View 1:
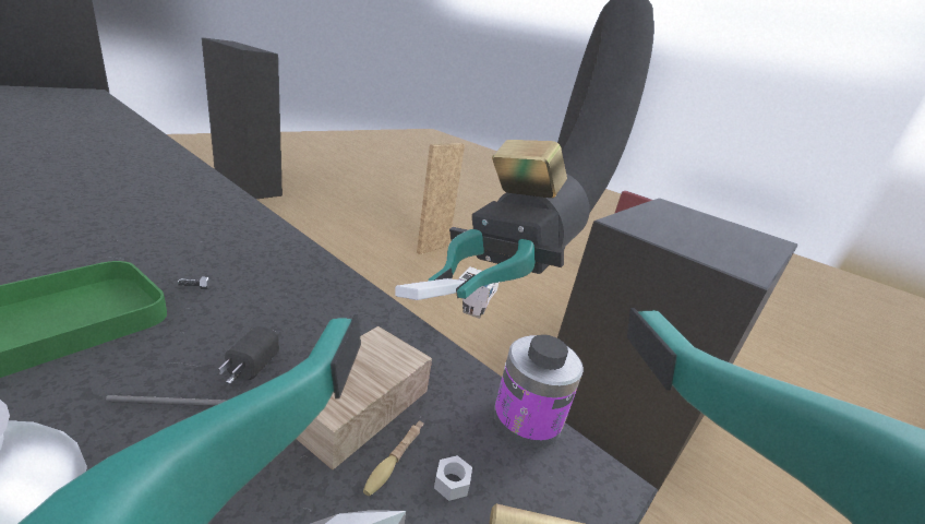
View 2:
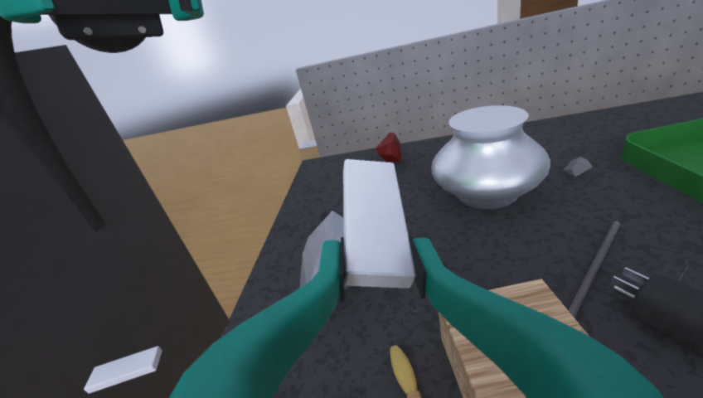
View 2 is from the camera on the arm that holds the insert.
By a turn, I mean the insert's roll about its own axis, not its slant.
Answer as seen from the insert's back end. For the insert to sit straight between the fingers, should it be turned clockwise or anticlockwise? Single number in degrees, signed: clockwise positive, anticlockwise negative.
-7

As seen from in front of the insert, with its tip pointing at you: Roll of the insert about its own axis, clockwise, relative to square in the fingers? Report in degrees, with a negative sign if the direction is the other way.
-7

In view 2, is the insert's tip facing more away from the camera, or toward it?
Away

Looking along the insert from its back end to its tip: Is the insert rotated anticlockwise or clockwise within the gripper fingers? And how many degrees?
Clockwise, 7°
